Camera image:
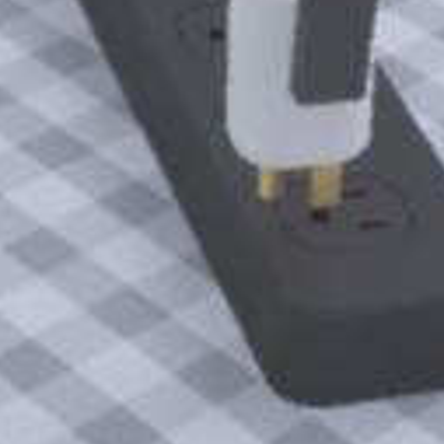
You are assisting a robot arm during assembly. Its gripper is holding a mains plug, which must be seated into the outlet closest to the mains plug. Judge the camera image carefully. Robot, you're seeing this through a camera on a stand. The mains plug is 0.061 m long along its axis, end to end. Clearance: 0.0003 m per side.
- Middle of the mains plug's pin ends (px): (295, 191)
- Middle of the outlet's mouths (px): (343, 212)
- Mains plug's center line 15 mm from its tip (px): (297, 137)
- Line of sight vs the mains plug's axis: 53°
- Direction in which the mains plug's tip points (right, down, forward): [0.01, 0.79, 0.61]
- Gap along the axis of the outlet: 10.3 mm
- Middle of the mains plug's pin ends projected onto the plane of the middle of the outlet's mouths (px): (291, 227)
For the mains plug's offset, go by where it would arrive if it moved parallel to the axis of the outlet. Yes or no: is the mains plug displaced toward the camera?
Yes
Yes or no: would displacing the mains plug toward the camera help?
No
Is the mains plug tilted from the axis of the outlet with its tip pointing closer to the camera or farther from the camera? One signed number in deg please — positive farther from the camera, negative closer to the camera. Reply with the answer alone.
1
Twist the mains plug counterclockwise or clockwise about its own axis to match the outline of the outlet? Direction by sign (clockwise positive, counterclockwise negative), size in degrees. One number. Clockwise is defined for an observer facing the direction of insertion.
-4
